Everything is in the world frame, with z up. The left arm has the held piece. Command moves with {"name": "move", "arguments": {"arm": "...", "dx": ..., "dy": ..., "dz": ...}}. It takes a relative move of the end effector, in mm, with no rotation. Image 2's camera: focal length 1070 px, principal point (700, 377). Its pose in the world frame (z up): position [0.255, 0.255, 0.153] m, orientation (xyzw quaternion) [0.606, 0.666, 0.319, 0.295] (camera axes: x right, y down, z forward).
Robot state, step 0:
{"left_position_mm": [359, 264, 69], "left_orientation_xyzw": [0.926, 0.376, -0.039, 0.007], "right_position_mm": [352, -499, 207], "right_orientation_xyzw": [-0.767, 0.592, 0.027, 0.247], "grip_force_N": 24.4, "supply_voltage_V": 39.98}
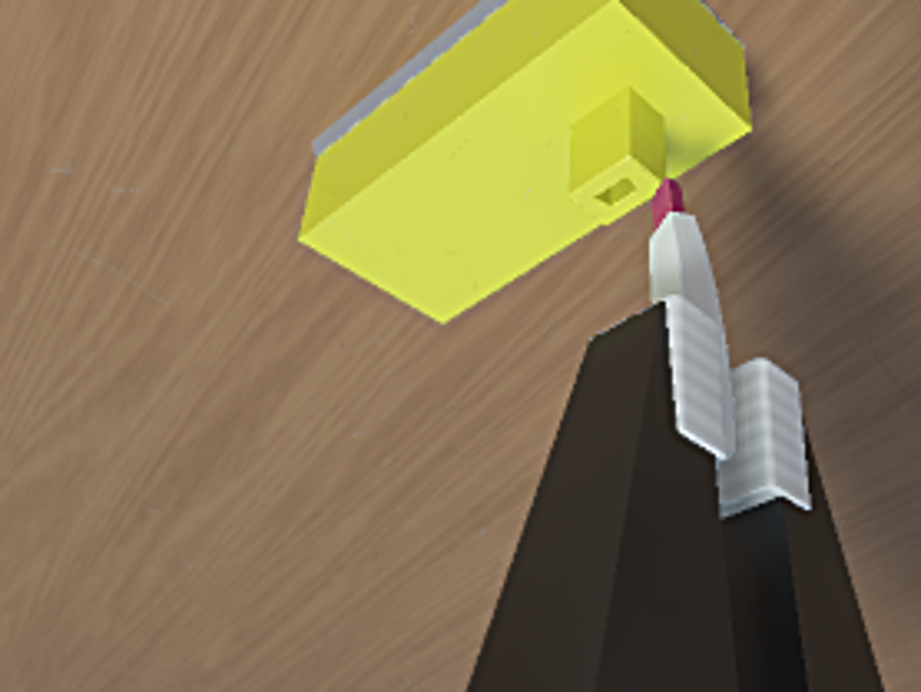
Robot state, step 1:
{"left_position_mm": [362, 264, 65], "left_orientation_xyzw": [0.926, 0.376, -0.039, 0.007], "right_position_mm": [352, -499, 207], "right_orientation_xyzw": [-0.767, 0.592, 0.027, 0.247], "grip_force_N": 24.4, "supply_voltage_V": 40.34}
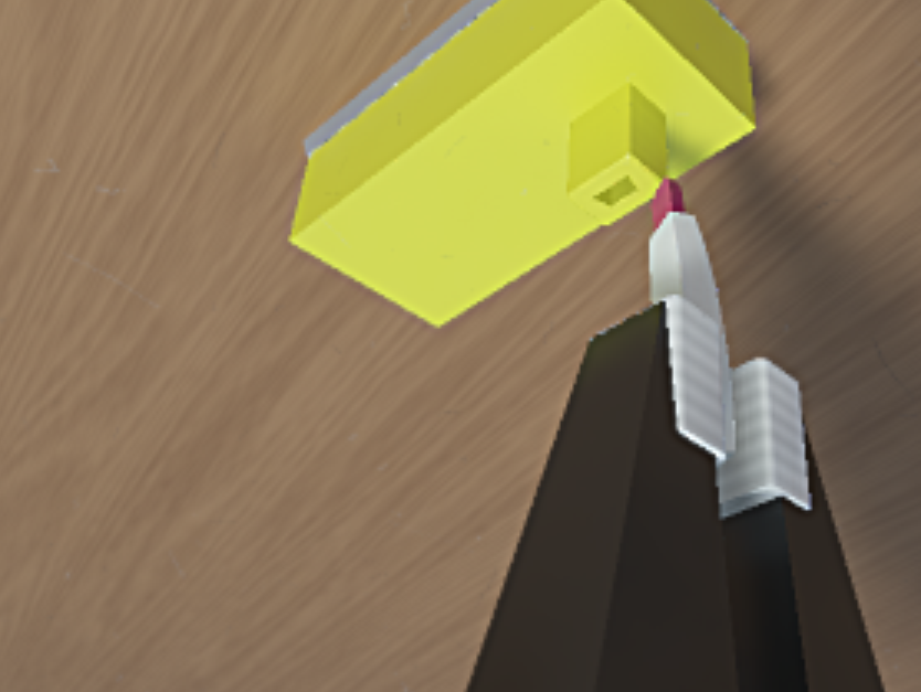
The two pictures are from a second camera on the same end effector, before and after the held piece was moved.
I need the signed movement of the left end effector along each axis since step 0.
[3, 0, -4]

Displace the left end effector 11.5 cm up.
{"name": "move", "arguments": {"arm": "left", "dx": 0, "dy": 0, "dz": 115}}
